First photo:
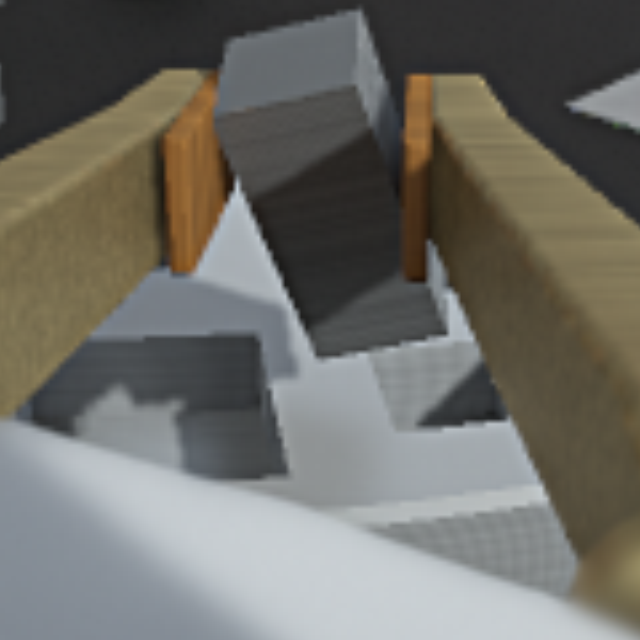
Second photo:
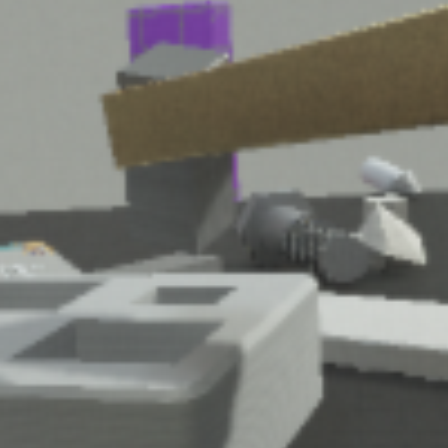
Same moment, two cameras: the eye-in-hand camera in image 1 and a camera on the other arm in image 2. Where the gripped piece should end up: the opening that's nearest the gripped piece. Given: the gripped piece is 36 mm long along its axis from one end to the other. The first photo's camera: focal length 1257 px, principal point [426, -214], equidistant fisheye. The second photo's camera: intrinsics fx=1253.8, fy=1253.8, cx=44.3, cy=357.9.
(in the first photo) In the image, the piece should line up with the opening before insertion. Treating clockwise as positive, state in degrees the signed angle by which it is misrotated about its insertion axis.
+13°
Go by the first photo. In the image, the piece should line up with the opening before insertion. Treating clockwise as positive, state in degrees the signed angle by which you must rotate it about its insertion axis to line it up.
-13°
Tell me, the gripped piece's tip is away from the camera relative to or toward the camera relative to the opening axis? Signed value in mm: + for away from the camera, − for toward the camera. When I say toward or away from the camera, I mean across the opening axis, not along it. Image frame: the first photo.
-5.8
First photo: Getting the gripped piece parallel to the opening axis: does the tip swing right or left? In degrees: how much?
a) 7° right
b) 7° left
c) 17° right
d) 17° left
d
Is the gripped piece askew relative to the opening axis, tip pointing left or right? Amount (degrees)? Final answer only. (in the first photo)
Right, 17°
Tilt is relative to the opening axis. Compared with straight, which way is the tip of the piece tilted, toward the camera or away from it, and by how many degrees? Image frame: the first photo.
Away from the camera, 12°
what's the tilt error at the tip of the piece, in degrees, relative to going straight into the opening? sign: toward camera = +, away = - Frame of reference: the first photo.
-12°
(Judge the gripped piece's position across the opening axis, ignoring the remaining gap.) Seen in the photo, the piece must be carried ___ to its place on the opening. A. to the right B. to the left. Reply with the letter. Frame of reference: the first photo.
A
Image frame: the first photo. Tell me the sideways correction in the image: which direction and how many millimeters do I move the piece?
Right, 8.8 mm
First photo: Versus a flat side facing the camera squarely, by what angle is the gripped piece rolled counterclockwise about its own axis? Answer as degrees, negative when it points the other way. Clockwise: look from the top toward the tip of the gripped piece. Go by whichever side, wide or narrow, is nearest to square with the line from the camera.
-15
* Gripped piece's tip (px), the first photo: [383, 304]
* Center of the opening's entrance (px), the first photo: [452, 382]
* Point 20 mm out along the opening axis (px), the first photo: [459, 248]
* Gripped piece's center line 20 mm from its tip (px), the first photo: [332, 176]
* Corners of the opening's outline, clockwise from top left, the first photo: [366, 350], [503, 337], [545, 414], [396, 433]
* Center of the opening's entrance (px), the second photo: [185, 294]
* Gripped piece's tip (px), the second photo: [182, 231]
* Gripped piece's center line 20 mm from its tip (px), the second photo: [177, 139]
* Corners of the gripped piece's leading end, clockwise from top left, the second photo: [129, 240], [168, 207], [234, 221], [196, 257]
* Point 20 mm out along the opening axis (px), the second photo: [179, 200]
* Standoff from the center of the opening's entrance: 15.1 mm
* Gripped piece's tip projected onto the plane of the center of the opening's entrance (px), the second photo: [186, 305]
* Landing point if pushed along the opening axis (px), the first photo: [381, 406]
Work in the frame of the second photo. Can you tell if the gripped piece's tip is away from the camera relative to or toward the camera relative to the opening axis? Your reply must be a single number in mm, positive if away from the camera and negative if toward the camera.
-10.6
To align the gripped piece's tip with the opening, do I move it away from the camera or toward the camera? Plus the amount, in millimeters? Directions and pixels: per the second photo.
Away, 10.6 mm
